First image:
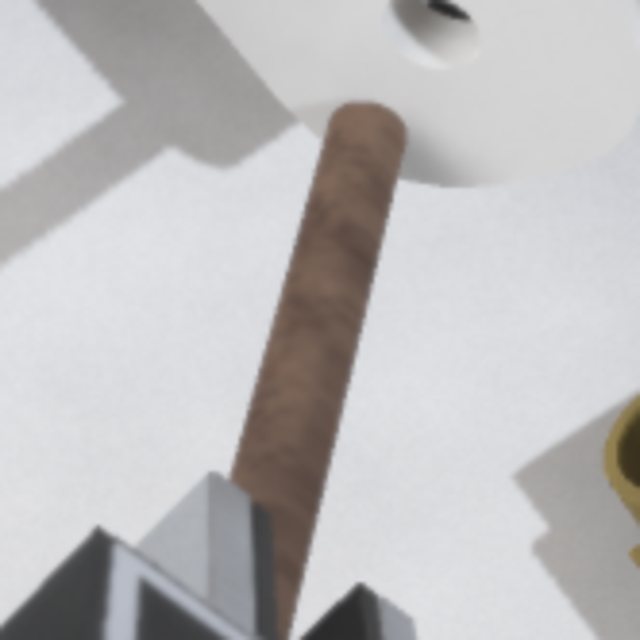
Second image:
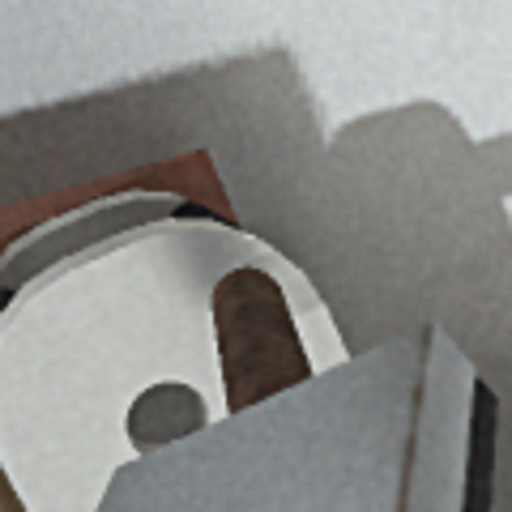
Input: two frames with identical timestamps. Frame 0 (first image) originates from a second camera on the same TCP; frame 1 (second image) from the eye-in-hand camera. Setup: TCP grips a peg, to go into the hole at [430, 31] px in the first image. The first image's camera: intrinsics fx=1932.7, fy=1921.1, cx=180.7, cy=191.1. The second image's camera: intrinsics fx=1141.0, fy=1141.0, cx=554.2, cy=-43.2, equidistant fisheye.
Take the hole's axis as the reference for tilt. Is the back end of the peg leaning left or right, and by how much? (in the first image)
Right, 8°

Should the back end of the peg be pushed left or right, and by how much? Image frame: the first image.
Left, 8°

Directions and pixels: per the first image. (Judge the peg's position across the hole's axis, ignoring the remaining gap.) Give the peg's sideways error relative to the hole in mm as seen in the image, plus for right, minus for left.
-1.0 mm

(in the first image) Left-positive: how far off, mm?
1.0 mm

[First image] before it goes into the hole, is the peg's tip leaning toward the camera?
no

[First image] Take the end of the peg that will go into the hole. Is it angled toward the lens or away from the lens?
Away from the lens

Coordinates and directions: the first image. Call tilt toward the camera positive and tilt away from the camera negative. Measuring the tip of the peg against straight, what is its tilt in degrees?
-9°

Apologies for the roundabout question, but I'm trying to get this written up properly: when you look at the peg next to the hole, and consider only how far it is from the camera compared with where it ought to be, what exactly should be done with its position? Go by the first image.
Move it closer to the camera

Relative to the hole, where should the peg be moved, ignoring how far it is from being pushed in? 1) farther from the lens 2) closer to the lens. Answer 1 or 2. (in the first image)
2
